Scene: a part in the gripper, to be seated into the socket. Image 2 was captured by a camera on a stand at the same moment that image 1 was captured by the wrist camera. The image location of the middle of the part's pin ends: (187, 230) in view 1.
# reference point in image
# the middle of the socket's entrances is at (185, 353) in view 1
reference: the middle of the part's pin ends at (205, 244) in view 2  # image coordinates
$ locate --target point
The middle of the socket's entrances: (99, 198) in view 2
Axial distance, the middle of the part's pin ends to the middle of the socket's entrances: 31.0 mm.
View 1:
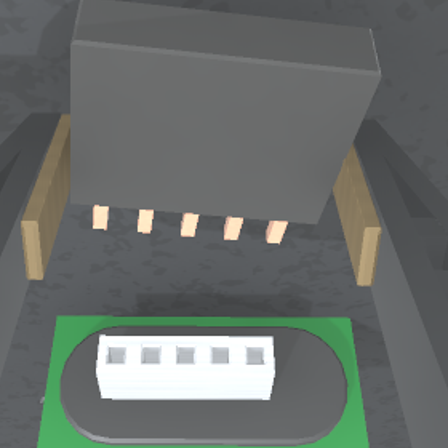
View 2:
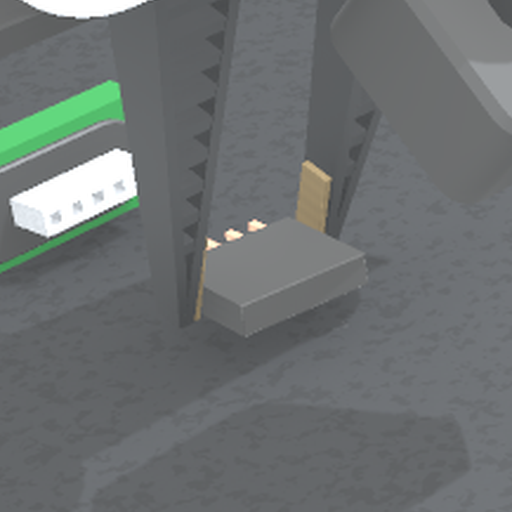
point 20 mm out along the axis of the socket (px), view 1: (185, 287)
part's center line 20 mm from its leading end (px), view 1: (211, 120)
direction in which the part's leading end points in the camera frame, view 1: [-0.13, 0.70, 0.70]
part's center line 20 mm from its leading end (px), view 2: (268, 275)
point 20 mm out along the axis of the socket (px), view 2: (167, 222)
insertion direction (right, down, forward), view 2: [-0.70, -0.28, 0.66]
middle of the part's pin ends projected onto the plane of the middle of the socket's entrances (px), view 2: (99, 206)
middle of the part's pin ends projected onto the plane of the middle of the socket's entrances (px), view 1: (188, 344)

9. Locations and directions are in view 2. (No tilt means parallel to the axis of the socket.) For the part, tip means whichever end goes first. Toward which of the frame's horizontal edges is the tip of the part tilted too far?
Toward the top edge

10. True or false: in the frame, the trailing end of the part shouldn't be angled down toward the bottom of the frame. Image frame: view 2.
True

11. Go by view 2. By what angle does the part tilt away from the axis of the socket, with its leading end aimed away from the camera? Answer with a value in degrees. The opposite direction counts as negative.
5

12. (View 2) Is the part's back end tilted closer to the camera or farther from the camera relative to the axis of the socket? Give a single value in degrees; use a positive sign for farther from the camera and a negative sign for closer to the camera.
-5

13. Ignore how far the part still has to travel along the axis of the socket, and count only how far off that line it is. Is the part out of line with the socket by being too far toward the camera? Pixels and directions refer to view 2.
No

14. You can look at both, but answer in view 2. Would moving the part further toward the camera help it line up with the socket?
Yes
